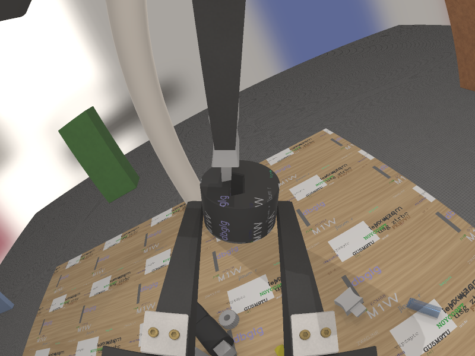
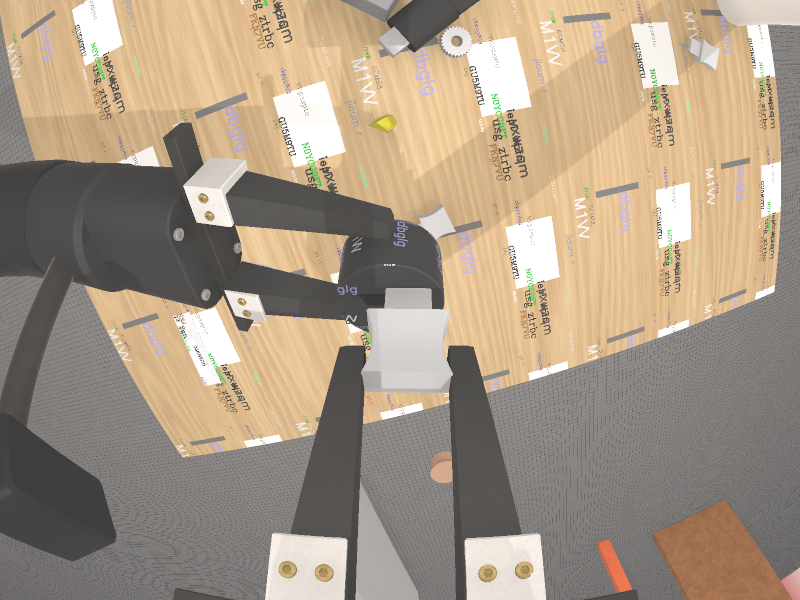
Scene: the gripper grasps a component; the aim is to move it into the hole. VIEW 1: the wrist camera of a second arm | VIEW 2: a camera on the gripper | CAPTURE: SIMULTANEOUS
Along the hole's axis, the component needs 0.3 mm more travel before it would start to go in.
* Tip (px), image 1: (227, 172)
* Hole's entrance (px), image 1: (236, 183)
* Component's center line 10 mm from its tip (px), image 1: (226, 155)
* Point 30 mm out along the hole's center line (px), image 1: (236, 122)
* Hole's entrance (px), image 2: (385, 300)
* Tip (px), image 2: (408, 292)
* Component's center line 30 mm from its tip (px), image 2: (407, 370)
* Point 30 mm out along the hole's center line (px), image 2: (381, 377)
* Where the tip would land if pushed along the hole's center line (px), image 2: (408, 291)
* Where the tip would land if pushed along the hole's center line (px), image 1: (227, 173)
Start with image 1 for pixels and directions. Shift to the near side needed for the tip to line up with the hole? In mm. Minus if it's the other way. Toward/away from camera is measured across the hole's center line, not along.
8.1
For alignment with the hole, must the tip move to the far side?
No
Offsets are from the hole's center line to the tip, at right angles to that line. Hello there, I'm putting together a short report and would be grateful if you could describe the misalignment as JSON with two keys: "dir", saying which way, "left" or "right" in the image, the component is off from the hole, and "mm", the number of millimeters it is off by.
{"dir": "left", "mm": 4.3}
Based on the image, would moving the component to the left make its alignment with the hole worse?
Yes
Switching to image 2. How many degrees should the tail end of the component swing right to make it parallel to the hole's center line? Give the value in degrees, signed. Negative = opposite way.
1
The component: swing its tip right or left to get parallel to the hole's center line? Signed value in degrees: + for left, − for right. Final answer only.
1
